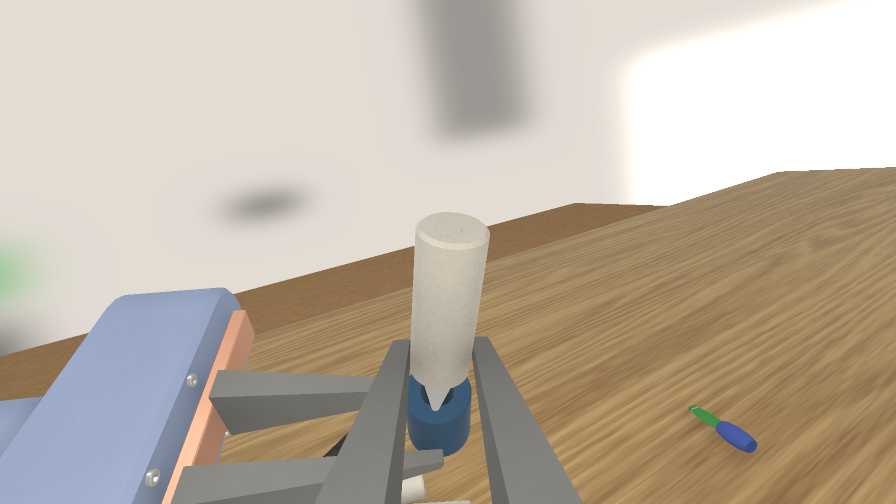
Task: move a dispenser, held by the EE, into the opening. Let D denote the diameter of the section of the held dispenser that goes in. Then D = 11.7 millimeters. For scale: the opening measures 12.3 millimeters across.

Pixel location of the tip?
[435, 407]

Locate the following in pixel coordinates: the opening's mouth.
[437, 390]

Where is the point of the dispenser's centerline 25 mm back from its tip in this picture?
[441, 349]

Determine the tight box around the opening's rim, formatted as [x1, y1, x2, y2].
[420, 375, 454, 406]

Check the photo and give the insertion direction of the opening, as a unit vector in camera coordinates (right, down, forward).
[0.01, 0.78, 0.62]

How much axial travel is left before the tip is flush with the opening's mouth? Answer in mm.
11.8 mm

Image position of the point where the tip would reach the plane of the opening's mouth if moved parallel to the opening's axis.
[436, 427]

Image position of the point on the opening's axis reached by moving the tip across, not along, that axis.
[436, 370]

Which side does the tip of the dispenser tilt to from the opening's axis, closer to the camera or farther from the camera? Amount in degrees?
6.6 deg closer

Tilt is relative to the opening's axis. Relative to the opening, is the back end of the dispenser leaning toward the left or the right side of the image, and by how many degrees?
Toward the right side, 5.8 degrees

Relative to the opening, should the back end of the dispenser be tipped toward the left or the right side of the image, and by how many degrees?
Toward the left side, 5.8 degrees

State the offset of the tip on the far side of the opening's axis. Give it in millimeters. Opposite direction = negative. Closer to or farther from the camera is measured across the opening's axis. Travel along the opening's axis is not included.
-13.6

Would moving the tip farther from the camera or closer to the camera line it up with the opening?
Farther

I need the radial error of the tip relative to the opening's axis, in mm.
13.6
